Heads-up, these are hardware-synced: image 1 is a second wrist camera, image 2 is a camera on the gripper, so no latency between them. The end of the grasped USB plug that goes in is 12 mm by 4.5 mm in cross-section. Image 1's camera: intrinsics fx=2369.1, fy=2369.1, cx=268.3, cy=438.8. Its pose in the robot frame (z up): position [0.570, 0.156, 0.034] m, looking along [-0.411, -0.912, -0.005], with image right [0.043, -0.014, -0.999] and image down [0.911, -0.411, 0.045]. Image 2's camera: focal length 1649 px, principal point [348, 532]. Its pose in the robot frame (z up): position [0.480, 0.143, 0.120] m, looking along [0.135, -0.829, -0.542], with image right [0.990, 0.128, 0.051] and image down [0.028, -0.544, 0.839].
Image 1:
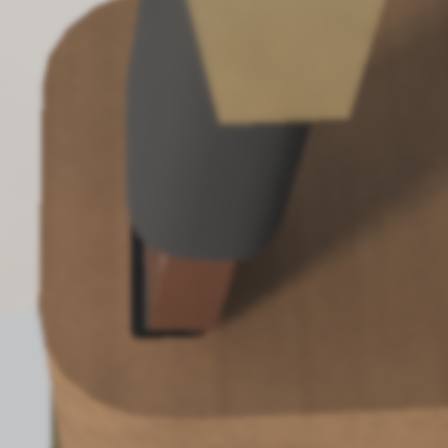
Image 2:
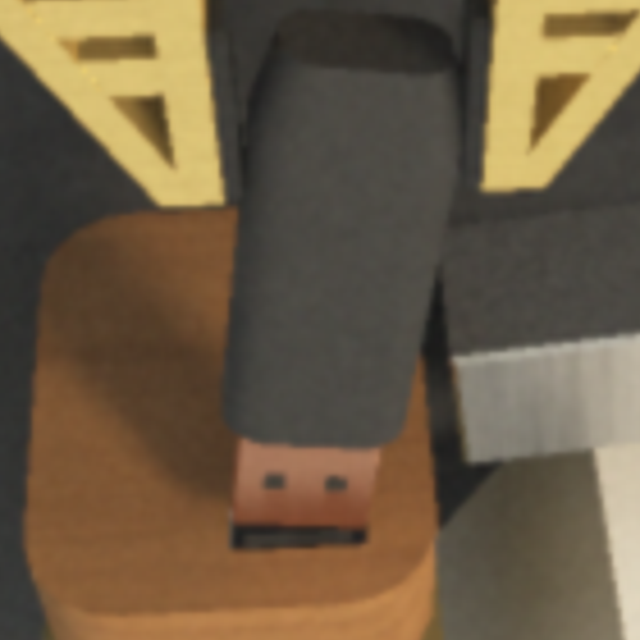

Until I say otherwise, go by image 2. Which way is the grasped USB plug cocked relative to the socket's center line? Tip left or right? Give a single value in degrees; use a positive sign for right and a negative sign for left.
-9.0
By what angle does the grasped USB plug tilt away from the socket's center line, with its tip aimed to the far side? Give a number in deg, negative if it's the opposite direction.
-8.8
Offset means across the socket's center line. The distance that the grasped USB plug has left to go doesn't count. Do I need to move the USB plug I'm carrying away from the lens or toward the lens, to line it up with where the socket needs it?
I need to move it toward the lens.
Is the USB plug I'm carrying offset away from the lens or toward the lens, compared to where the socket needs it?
It's offset away from the lens.
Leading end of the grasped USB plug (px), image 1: [180, 249]
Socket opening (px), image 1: [167, 261]
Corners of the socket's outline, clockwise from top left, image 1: [129, 188], [202, 185], [206, 336], [130, 340]
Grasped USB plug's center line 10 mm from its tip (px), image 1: [198, 170]
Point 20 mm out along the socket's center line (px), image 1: [147, 53]
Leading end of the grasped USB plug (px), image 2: [297, 508]
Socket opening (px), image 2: [298, 525]
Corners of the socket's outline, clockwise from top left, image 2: [228, 506], [365, 499], [368, 544], [229, 552]
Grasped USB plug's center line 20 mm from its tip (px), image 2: [323, 338]
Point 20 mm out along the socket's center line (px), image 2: [286, 387]
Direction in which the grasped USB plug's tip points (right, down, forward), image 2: [-0.12, 0.67, 0.73]
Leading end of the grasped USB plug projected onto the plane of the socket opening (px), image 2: [298, 516]
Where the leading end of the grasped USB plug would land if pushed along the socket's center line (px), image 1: [181, 261]
